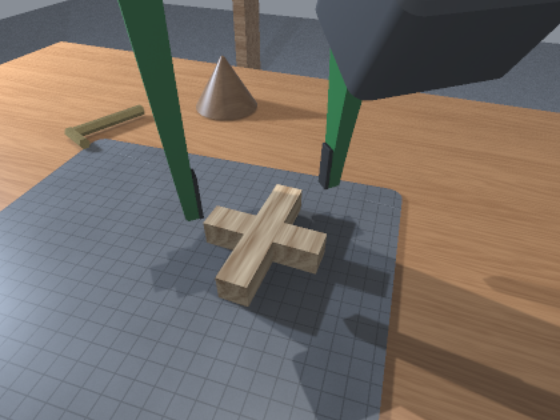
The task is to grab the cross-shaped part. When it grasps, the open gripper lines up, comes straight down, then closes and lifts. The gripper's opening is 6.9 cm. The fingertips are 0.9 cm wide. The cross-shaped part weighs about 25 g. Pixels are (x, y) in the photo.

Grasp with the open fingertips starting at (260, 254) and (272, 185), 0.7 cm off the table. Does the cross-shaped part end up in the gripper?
No.
